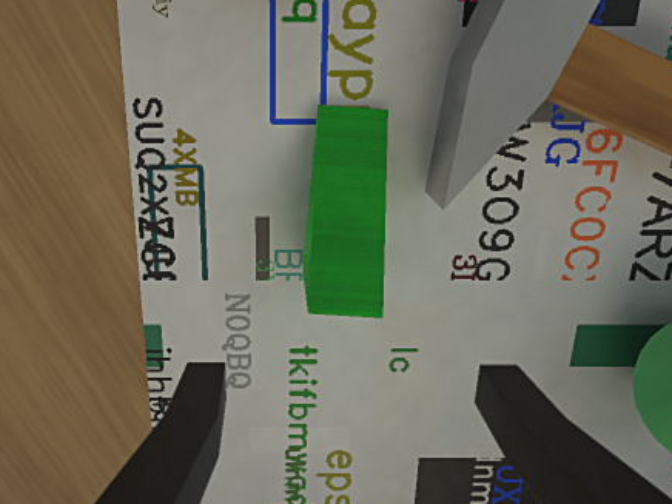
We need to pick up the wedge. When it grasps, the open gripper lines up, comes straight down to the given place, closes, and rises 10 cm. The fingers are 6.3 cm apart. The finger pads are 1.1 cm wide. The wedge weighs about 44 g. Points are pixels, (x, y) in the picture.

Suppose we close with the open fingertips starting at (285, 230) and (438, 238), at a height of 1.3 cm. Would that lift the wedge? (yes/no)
yes
